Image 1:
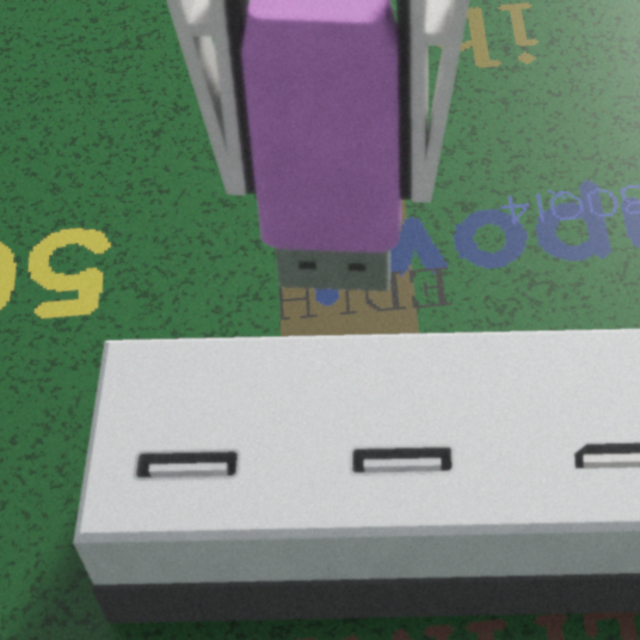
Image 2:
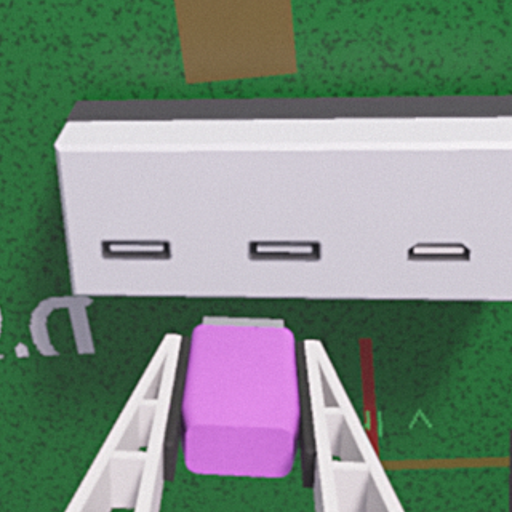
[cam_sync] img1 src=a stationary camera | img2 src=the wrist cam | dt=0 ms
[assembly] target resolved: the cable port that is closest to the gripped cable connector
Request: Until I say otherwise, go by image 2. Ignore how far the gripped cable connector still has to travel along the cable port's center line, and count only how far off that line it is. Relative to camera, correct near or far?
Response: Far
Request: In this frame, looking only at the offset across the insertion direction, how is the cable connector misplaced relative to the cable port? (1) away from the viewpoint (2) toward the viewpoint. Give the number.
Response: 2
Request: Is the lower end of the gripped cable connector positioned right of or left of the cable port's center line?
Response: Left
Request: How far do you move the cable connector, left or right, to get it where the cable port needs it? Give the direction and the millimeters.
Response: 8 mm right
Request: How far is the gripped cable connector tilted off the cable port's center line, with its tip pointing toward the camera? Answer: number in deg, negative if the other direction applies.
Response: -9
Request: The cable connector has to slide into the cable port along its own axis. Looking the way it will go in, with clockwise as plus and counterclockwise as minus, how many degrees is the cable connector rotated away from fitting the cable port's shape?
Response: +3°
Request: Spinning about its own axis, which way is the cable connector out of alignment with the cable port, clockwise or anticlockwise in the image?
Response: It's out clockwise.
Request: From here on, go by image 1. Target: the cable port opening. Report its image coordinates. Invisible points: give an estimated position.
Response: x=402, y=460
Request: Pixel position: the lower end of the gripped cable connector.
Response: x=334, y=280
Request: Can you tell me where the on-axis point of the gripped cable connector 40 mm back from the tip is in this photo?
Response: x=321, y=42
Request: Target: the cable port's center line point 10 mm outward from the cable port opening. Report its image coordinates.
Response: x=398, y=426
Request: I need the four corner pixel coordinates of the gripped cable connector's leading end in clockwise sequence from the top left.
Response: x=281, y=269, x=390, y=273, x=388, y=292, x=278, y=288
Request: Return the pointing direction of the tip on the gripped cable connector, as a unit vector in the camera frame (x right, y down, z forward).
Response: [-0.03, 0.67, 0.74]
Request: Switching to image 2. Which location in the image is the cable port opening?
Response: x=284, y=250
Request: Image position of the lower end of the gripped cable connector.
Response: x=242, y=327
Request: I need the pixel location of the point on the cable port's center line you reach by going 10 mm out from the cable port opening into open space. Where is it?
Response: x=283, y=271
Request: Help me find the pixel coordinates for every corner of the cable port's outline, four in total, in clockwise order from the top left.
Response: x=249, y=241, x=320, y=242, x=319, y=260, x=249, y=259
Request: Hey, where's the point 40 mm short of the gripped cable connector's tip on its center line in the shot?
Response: x=239, y=431
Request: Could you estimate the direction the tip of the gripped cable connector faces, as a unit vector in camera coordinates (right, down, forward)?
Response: [0.08, -0.32, 0.94]
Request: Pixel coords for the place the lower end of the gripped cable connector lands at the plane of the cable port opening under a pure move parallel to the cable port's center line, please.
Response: x=251, y=232
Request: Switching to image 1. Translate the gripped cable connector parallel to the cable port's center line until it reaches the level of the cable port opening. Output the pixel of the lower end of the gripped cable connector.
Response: x=356, y=436
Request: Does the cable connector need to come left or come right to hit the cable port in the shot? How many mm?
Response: Right, 7 mm
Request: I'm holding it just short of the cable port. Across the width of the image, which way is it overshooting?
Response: To the left.
